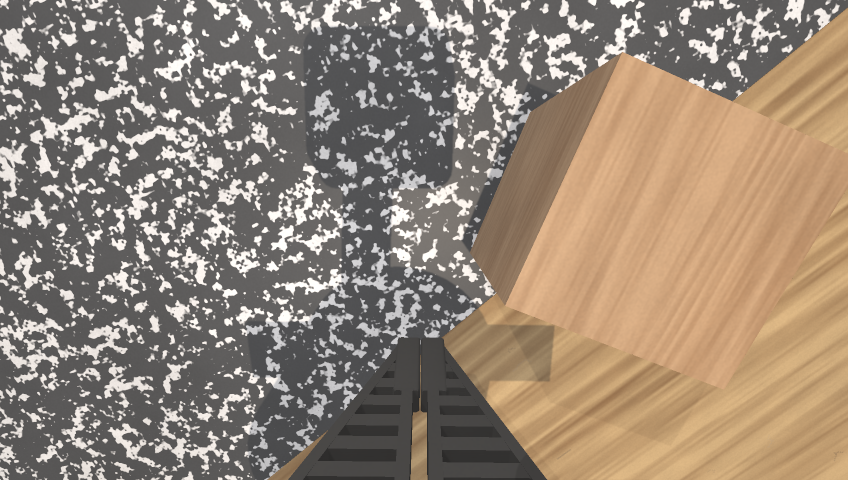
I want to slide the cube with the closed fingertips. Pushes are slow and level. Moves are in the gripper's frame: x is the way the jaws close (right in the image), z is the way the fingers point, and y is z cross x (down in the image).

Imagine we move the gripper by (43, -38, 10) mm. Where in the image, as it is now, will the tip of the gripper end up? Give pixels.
(554, 235)

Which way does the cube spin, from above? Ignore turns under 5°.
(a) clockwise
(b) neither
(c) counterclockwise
a

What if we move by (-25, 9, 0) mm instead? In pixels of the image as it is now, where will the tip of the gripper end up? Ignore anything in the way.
(350, 366)

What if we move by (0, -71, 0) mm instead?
(423, 133)

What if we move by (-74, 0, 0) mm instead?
(204, 345)

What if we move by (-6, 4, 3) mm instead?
(403, 349)

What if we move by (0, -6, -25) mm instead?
(420, 396)
